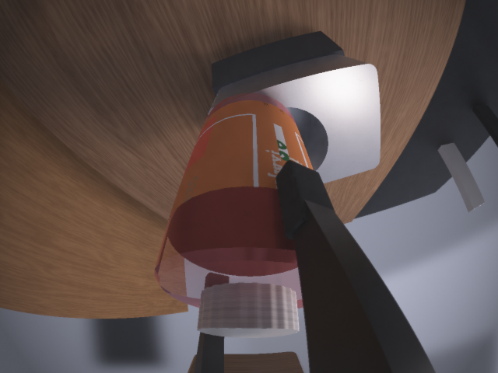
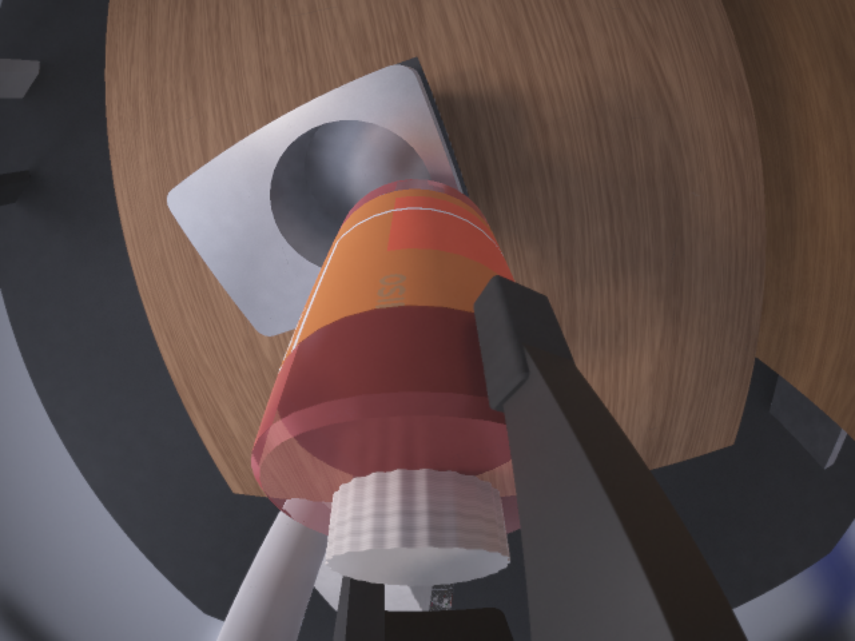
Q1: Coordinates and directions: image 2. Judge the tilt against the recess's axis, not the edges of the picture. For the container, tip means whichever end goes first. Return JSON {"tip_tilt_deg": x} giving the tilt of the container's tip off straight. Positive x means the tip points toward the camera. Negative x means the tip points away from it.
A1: {"tip_tilt_deg": -3}
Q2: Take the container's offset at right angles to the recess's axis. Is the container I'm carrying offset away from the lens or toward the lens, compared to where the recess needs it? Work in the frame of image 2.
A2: It's offset away from the lens.
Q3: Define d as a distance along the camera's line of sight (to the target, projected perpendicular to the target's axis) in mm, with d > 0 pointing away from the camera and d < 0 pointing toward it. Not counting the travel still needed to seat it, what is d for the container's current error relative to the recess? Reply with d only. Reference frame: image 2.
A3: 9
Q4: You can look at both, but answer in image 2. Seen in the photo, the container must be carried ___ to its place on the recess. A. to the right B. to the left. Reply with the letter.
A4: B
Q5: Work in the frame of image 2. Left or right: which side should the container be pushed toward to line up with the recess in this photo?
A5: left
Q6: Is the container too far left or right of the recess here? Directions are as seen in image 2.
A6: right
